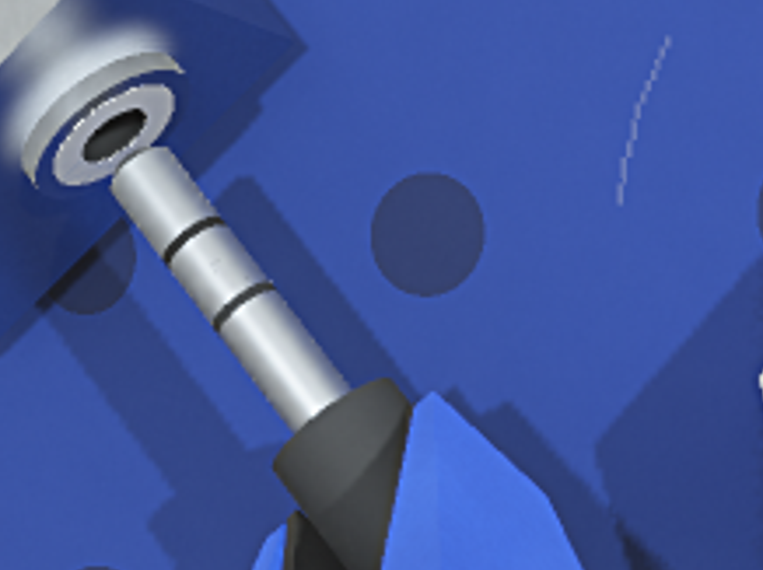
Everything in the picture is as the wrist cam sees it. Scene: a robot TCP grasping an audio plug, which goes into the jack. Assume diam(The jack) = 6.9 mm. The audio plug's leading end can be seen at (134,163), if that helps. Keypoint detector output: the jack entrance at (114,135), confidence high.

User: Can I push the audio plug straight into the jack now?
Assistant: Yes. It's lined up and straight, so slide it straight in.
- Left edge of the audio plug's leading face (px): (114,178)
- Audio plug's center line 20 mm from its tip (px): (265,336)
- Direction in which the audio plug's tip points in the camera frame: [-0.59, -0.79, 0.17]
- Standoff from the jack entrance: 3.2 mm
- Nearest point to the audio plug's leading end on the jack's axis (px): (134,162)
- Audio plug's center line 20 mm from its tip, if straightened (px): (265,336)
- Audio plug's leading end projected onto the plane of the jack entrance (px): (114,136)
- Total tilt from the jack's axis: 0°
